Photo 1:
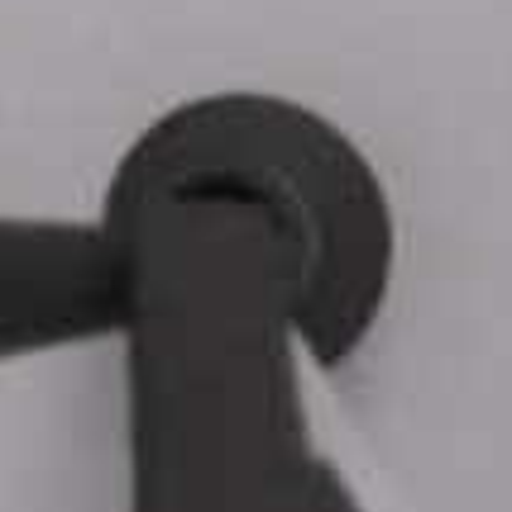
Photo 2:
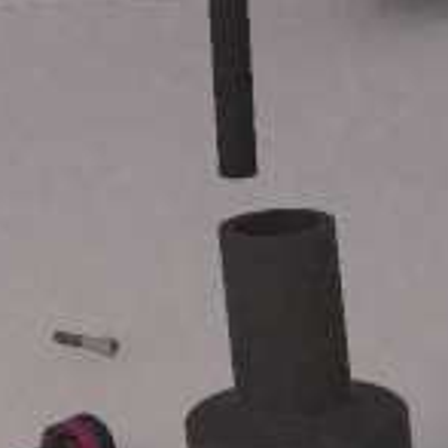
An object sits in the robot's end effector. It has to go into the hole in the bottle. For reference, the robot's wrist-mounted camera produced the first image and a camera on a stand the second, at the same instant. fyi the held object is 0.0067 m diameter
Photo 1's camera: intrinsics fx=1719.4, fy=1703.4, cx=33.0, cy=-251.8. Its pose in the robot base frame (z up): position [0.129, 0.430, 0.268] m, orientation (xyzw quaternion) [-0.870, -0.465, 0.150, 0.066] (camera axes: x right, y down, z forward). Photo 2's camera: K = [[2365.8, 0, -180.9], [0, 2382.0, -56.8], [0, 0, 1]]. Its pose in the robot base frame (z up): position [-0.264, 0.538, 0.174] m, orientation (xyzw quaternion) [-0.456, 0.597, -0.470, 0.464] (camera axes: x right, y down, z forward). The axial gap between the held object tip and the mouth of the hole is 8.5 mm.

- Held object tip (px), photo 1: [268, 264]
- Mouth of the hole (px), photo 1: [218, 244]
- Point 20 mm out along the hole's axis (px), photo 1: [198, 248]
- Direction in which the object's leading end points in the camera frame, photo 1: [0.25, 0.27, 0.93]
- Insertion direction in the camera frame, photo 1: [0.20, 0.26, 0.95]
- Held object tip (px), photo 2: [238, 173]
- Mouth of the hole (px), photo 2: [276, 223]
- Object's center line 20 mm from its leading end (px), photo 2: [231, 61]
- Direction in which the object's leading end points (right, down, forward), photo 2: [0.08, 0.98, 0.17]
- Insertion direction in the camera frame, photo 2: [0.12, 0.98, 0.13]
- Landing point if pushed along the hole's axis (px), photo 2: [242, 221]
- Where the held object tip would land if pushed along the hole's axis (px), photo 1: [274, 261]
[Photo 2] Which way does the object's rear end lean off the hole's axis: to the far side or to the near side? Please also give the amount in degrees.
Near side, 2°
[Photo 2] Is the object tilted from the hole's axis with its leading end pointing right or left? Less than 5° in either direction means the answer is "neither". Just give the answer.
neither
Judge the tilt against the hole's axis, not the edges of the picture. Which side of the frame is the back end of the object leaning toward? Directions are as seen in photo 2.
Right
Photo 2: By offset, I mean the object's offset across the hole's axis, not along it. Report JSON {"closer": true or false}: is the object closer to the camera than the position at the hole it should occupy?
{"closer": false}
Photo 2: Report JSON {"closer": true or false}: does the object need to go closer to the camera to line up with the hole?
{"closer": true}
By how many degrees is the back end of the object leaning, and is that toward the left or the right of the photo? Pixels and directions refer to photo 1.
3°, toward the left.
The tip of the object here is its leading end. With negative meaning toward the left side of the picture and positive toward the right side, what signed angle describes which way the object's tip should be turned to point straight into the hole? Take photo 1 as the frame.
-3°
